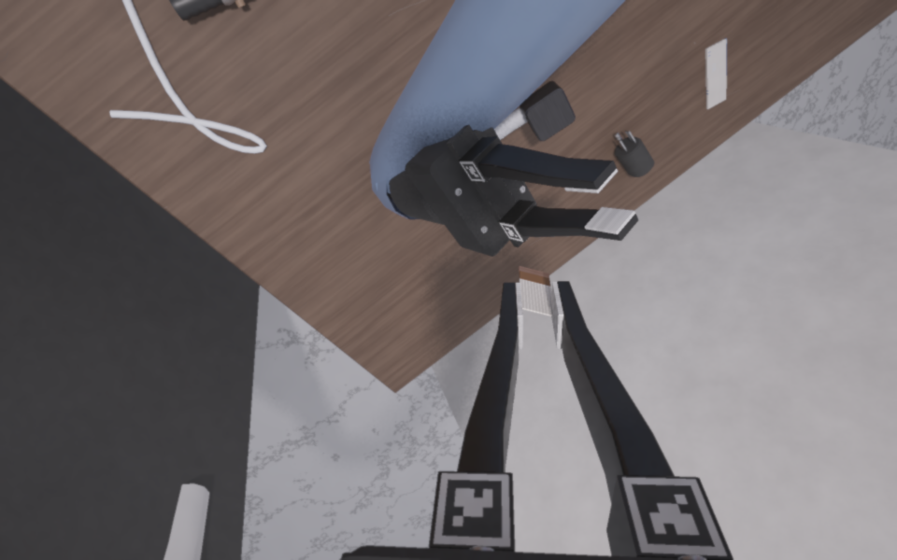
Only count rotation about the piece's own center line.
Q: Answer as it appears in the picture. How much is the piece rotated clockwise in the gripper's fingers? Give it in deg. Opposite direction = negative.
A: +18
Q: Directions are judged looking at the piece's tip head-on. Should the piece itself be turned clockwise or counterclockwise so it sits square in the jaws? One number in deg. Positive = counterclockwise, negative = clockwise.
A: -18
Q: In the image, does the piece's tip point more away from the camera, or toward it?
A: Away
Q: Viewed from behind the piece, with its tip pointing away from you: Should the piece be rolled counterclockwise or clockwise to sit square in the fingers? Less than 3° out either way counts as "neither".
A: Counterclockwise
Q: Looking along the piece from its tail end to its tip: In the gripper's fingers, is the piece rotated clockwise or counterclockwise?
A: Clockwise
